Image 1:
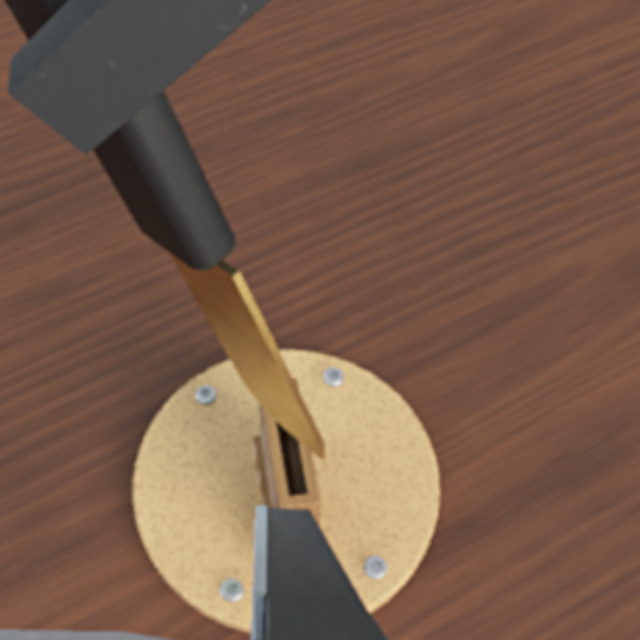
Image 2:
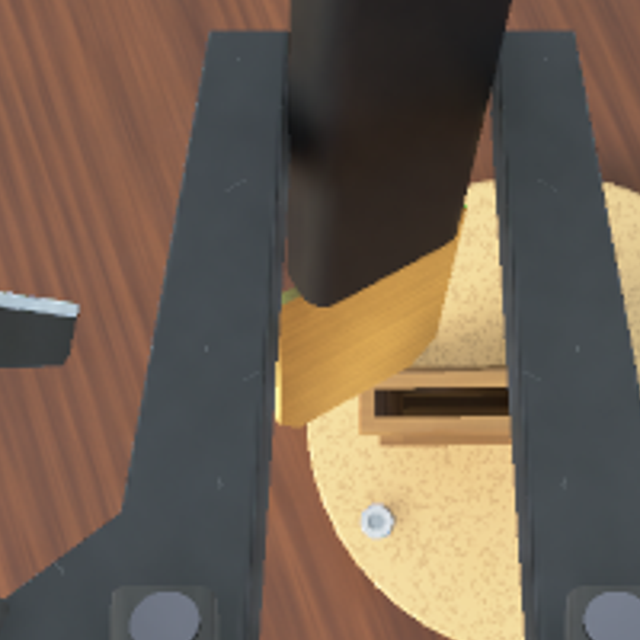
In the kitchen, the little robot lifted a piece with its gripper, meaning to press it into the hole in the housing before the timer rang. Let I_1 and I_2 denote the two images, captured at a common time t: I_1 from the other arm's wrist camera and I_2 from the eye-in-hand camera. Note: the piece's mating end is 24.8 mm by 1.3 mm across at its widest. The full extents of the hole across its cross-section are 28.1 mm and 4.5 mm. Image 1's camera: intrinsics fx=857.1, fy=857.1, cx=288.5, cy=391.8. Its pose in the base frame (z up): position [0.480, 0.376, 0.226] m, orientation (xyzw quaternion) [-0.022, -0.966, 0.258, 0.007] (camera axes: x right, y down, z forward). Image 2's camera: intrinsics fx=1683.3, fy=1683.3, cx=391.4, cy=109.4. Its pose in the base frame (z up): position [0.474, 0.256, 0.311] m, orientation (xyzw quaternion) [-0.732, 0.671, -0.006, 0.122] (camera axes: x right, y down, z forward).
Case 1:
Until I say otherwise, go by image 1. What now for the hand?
Swing the piece's rear end 18.5° right and 9.6° closer to the camera, pivoting on its leading end. Roll it 31.1° clockwise, as seen from its rear end. Move the piece 1.4 mm left and 12.4 mm farther from the camera. Then push it straight in.

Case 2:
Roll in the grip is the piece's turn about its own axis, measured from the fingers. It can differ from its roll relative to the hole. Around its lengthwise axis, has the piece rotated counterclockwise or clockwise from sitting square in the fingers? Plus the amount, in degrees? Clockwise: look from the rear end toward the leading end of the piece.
Counterclockwise, 31.0°
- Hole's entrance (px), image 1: [288, 440]
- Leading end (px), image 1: [295, 435]
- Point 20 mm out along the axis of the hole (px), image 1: [288, 397]
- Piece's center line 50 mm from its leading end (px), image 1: [196, 251]
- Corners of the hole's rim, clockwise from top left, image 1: [269, 389], [288, 387], [308, 493], [288, 496]
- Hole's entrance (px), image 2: [463, 401]
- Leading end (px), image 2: [354, 394]
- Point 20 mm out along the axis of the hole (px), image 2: [447, 399]
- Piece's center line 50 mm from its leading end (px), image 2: [371, 257]
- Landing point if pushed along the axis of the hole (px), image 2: [384, 398]
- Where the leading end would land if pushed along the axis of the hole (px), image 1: [294, 489]

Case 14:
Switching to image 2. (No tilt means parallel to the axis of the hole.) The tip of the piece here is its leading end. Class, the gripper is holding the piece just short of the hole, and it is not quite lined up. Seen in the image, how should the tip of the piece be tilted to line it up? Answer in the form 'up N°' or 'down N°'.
up 16.8°
